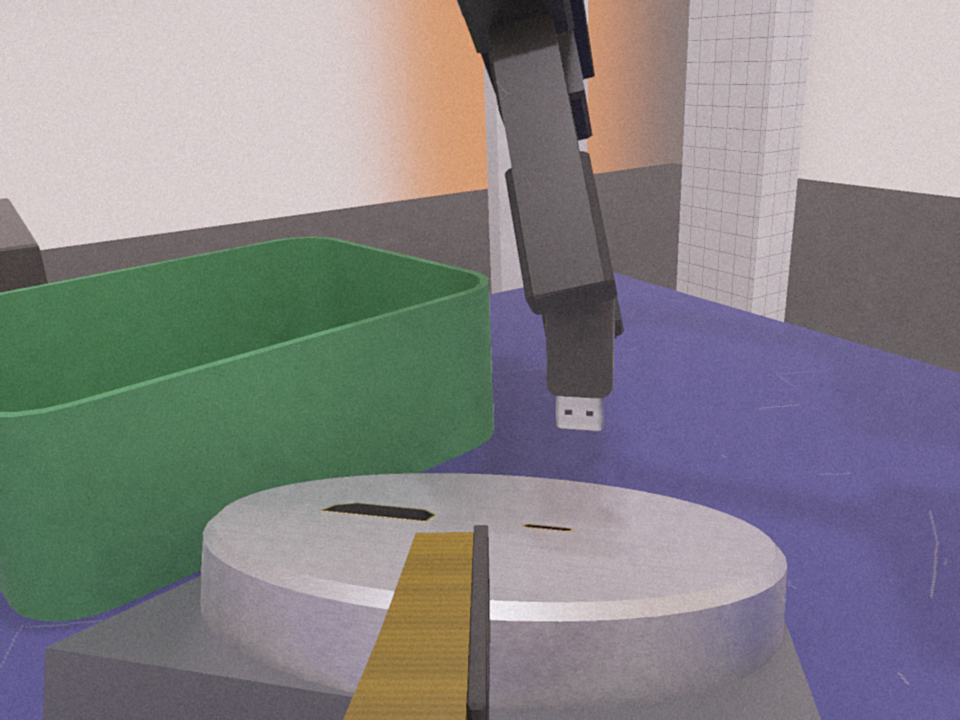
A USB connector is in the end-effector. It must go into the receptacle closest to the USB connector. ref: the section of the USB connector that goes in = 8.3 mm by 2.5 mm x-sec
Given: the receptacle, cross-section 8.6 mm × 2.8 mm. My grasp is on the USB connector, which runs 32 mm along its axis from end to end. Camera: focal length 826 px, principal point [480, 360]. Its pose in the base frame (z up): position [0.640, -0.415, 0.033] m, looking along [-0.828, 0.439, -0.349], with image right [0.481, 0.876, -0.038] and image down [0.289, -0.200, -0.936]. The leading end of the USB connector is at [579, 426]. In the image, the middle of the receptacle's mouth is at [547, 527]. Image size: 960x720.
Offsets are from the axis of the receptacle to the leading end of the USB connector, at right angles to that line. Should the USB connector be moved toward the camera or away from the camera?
away from the camera
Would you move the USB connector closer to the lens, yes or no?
No
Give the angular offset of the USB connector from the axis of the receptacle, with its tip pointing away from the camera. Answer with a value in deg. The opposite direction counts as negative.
22
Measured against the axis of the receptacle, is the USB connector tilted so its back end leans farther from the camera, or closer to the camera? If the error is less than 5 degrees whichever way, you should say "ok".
Closer
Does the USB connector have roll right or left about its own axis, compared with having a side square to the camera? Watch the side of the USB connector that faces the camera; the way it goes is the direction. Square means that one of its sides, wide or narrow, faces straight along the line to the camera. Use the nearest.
Left
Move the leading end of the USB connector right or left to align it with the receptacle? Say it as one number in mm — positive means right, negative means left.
-4.8
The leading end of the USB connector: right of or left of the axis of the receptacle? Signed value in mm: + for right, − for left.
4.8
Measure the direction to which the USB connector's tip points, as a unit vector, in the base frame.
[-0.03, 0.03, -1.00]
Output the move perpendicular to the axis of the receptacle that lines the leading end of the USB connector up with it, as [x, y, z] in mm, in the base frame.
[-5.2, -2.2, -0.8]
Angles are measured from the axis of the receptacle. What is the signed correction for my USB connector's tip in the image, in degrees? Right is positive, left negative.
-3°
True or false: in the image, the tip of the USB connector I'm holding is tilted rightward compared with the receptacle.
True
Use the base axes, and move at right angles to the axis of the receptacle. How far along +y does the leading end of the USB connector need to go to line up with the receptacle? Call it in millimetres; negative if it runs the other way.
-2.2
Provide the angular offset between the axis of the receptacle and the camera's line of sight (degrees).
78
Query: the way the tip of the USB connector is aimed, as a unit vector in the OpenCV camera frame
[0.05, 0.92, 0.38]
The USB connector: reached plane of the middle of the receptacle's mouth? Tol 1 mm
No
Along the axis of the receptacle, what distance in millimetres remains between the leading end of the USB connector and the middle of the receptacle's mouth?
18.8 mm
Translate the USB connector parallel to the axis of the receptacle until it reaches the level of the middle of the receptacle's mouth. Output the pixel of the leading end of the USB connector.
[574, 533]
